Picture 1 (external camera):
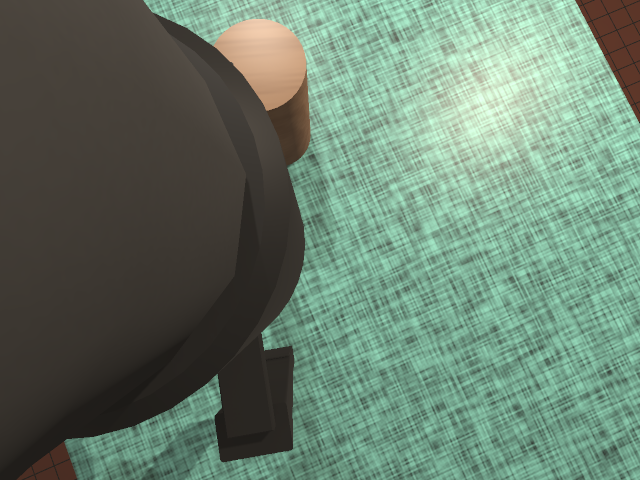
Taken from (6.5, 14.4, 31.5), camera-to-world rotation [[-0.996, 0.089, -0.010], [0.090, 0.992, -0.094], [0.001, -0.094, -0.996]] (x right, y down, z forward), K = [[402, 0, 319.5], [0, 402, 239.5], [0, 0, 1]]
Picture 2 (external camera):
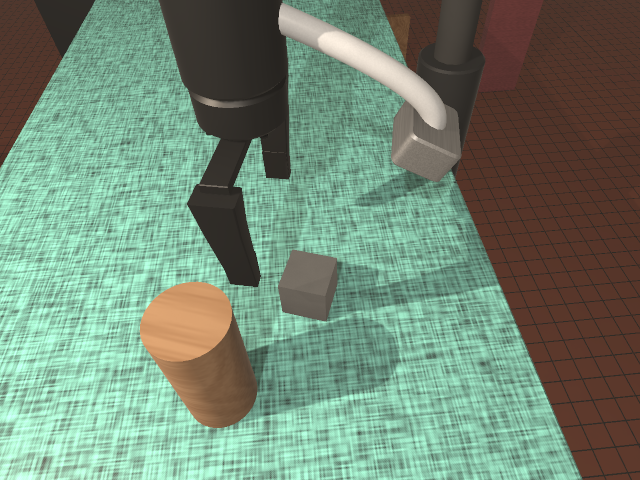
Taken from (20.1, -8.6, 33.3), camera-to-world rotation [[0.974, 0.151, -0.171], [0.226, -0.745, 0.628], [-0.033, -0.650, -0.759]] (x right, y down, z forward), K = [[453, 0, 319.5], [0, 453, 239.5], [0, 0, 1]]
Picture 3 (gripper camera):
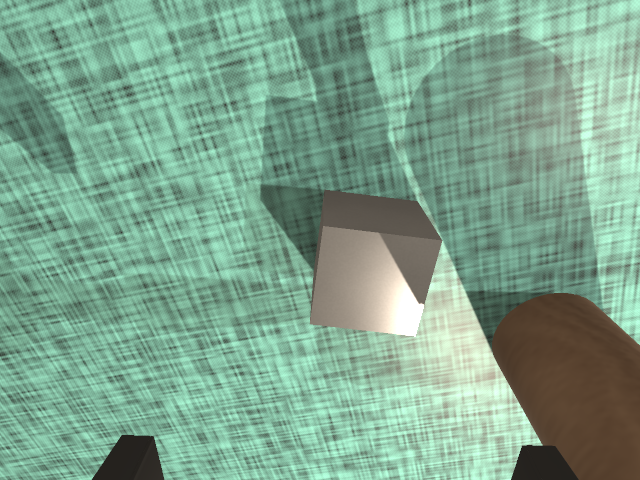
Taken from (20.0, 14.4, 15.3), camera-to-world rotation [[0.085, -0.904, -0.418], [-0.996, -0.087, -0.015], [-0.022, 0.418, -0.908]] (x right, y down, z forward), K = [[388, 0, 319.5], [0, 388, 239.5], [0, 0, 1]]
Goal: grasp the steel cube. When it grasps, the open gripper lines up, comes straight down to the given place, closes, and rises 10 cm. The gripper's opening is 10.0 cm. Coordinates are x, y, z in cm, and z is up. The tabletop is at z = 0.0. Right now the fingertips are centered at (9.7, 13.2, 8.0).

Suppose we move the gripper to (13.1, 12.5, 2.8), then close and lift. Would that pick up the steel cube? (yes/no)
yes
